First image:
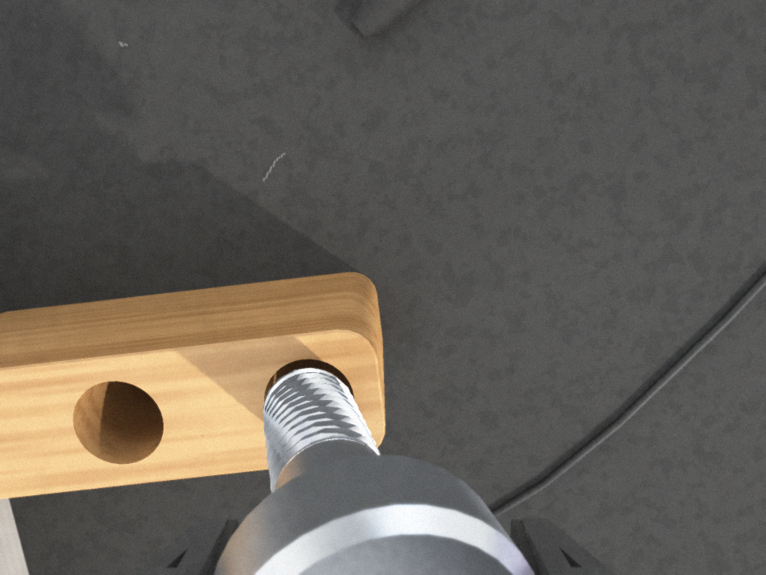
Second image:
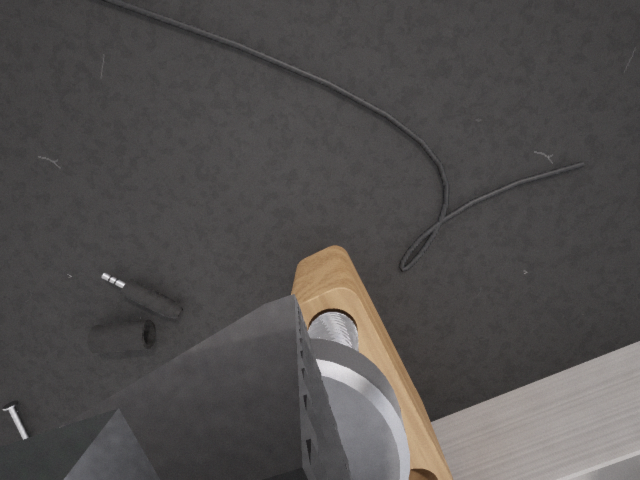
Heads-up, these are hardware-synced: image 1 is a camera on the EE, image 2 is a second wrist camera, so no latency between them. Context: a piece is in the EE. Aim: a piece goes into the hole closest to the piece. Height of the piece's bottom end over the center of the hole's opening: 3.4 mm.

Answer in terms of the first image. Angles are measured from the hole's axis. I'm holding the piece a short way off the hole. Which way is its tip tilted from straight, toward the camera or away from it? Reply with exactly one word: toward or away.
away
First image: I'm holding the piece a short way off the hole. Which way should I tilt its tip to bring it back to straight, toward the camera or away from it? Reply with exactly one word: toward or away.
toward
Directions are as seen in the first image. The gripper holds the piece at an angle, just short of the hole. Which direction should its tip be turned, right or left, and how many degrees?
Right, 12 degrees
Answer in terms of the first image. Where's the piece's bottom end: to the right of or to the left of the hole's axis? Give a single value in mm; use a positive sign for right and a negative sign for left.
0.0
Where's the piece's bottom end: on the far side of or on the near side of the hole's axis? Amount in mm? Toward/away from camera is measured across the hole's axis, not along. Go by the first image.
far side, 0.2 mm
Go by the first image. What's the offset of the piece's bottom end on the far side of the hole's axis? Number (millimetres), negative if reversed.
0.2
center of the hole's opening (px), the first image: (309, 401)
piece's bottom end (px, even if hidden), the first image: (307, 408)
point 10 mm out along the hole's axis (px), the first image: (304, 421)
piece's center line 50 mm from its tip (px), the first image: (348, 542)
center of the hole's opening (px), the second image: (332, 331)
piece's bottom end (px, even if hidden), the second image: (333, 335)
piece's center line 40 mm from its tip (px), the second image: (323, 380)
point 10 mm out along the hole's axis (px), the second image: (333, 344)
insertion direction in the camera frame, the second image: [0.00, -0.25, 0.97]
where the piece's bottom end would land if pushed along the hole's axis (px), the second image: (333, 331)
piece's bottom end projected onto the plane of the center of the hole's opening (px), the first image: (309, 402)
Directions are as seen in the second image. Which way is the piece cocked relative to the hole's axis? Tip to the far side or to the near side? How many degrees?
far side, 12°
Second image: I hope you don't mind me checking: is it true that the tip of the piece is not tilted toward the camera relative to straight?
Yes
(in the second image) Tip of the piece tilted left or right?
Right
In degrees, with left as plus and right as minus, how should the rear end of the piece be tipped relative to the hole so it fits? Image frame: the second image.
-5°
